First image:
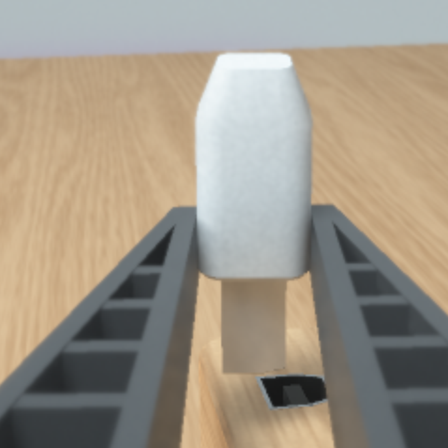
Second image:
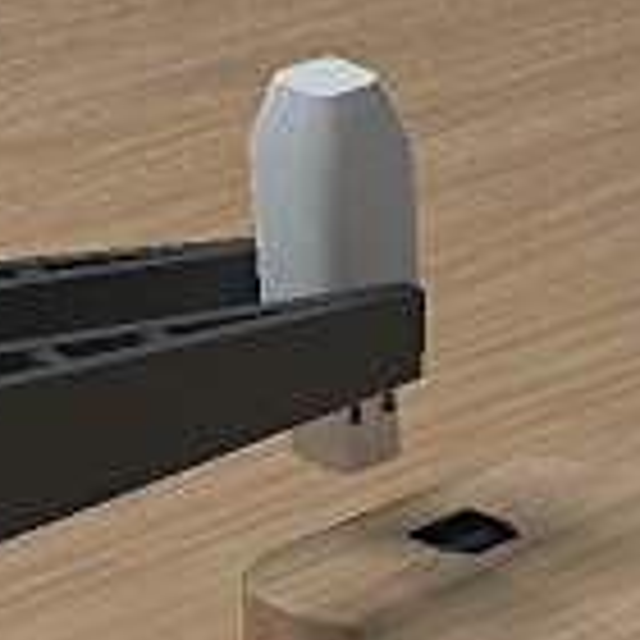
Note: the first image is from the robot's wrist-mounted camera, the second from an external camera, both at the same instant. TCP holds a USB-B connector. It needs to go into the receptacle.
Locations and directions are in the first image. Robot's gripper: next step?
Tilt the USB-B connector's top 5° away from the camera, pivoting on its bottom. Turn it 10° counterclockwise, as seen from its top. Move the USB-B connector 5.2 mm right and 9.0 mm away from the camera. Then slide it straight in.
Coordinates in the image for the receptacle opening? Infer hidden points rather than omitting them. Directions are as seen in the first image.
[296, 390]
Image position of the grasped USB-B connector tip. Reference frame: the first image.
[253, 358]
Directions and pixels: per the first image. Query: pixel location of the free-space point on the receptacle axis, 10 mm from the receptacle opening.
[296, 313]
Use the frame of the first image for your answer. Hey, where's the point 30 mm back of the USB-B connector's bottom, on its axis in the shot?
[254, 110]
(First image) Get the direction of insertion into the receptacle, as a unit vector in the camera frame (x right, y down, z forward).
[0.01, 0.99, 0.16]
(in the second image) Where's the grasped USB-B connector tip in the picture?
[351, 454]
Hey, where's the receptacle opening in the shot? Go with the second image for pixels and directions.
[466, 533]
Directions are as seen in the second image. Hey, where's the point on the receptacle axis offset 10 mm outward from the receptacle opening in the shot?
[467, 430]
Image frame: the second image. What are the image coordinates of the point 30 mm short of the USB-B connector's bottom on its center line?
[329, 139]
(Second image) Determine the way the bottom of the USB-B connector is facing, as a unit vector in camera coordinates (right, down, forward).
[0.05, 0.87, 0.49]
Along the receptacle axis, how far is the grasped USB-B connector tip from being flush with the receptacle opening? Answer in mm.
8.1 mm
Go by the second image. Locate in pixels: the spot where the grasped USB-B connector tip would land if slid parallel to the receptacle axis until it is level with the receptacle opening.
[352, 537]
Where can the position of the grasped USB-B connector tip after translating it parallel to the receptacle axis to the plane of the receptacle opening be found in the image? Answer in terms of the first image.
[254, 423]
